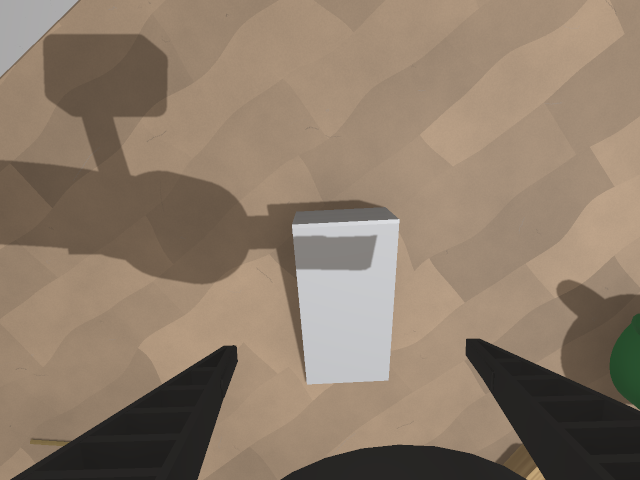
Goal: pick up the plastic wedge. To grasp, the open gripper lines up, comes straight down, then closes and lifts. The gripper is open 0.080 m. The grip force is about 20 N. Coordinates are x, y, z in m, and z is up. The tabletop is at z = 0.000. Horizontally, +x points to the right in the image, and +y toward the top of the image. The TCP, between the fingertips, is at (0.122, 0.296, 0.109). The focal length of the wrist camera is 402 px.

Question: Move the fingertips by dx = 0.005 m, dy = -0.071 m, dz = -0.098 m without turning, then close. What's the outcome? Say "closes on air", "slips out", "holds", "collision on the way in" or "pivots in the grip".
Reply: closes on air

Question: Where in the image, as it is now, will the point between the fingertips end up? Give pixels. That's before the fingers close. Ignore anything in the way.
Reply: (345, 377)

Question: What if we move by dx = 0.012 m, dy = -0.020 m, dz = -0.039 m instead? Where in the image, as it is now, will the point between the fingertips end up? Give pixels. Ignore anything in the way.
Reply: (369, 348)

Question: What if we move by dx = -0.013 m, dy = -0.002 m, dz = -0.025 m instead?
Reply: (315, 324)

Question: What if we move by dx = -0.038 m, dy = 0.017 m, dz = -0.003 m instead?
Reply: (243, 301)

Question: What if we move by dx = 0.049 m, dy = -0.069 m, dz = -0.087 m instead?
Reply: (418, 383)
